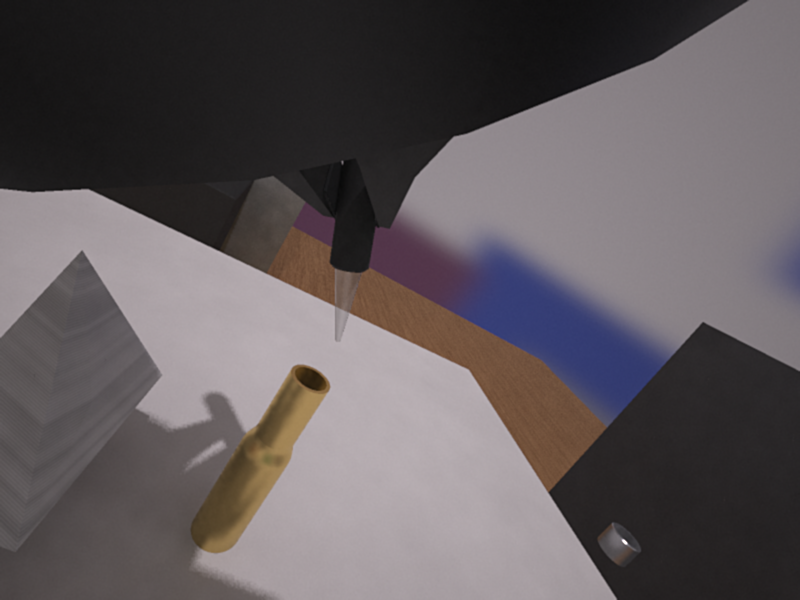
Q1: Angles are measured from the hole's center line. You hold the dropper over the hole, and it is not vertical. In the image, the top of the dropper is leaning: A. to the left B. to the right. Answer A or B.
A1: A

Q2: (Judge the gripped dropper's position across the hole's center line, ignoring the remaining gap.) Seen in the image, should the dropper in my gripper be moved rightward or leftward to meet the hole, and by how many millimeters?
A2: Leftward, 0.8 mm
